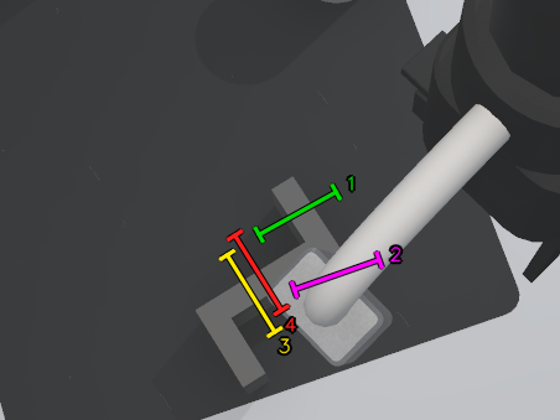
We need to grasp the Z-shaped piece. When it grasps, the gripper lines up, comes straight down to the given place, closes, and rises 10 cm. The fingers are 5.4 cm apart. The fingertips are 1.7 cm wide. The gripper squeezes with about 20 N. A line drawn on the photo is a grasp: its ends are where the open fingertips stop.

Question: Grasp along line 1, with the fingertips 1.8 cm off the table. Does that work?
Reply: Yes.
